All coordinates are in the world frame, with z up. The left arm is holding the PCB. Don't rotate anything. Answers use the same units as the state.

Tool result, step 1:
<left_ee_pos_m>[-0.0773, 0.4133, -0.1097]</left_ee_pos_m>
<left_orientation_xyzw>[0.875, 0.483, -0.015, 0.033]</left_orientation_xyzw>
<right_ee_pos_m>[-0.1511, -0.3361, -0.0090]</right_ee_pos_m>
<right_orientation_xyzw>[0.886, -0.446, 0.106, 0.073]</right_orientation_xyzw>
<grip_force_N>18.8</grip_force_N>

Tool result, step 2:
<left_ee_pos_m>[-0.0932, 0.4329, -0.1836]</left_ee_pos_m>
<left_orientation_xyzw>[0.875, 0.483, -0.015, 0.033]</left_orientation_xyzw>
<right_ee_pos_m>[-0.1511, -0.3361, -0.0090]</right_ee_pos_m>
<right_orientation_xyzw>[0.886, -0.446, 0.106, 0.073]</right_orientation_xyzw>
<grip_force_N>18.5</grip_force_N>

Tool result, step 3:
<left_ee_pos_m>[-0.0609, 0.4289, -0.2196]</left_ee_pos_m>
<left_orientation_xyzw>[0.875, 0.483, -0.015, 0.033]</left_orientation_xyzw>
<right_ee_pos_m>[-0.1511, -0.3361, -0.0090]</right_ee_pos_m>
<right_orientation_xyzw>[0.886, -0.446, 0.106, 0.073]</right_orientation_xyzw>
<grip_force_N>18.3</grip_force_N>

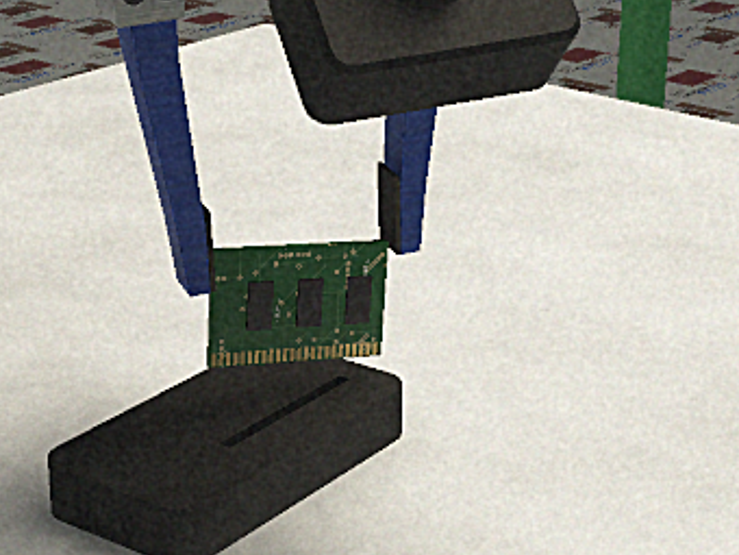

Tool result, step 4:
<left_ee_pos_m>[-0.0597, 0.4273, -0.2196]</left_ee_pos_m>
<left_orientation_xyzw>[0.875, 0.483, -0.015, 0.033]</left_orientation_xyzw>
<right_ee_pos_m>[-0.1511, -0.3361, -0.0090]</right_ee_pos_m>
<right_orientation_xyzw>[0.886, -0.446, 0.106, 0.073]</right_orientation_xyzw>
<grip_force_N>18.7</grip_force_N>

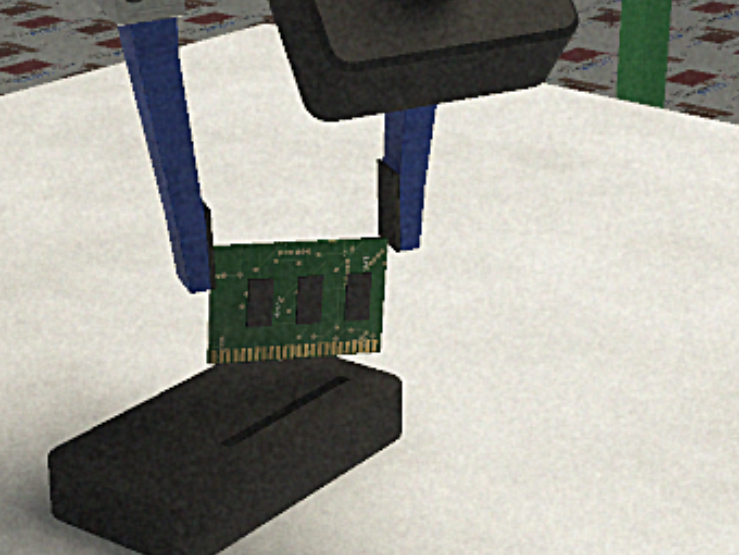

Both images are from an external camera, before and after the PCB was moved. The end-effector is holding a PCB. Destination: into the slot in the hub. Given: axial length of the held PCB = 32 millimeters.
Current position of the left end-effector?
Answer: [-0.0597, 0.4273, -0.2196]
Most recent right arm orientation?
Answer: [0.886, -0.446, 0.106, 0.073]
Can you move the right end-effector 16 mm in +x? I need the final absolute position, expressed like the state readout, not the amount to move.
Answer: [-0.1351, -0.3361, -0.0090]
